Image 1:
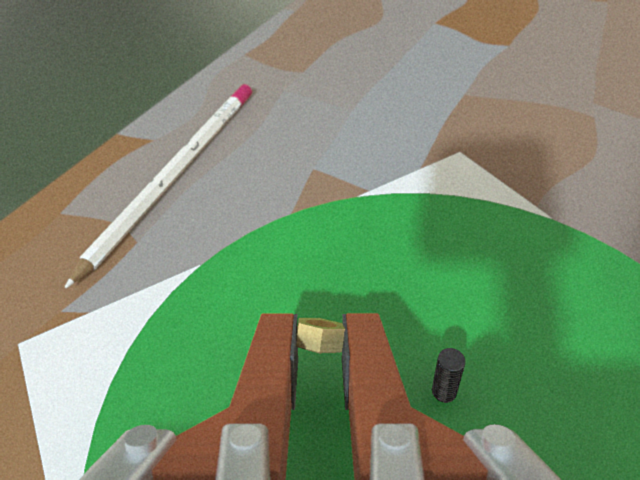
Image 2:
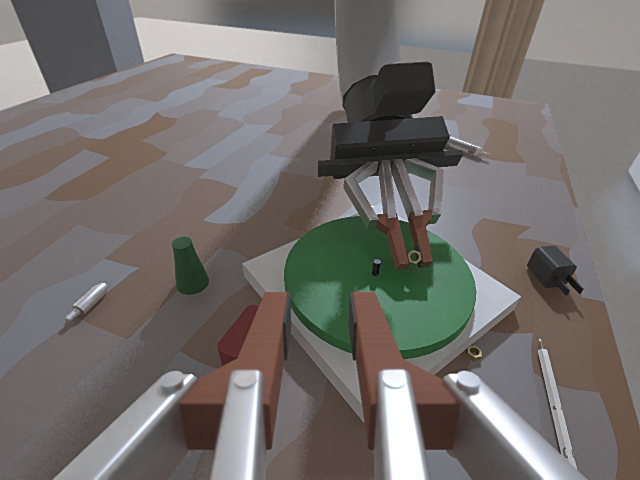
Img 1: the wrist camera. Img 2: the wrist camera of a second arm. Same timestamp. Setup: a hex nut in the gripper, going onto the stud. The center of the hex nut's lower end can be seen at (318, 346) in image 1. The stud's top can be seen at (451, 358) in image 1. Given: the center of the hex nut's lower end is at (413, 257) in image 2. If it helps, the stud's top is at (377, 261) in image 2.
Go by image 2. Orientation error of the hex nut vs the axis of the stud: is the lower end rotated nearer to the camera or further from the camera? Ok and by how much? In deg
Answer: further, 43.5°
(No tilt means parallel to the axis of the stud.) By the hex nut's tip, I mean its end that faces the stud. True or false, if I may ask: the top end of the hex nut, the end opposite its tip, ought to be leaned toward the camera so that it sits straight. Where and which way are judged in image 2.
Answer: False
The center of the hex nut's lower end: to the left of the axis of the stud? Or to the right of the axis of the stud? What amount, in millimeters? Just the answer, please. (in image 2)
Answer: right, 26.9 mm
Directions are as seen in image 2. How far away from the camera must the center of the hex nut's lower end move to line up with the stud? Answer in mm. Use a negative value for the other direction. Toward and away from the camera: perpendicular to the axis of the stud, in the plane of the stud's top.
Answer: -9.4
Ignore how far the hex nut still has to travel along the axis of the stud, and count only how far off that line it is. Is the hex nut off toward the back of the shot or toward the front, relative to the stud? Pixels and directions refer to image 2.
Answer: Toward the back
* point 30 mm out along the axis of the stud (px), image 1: (473, 264)
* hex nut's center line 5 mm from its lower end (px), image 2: (414, 256)
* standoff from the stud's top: 3.6 mm
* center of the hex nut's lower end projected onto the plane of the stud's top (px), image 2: (412, 260)
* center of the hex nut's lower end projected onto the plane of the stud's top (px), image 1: (319, 356)
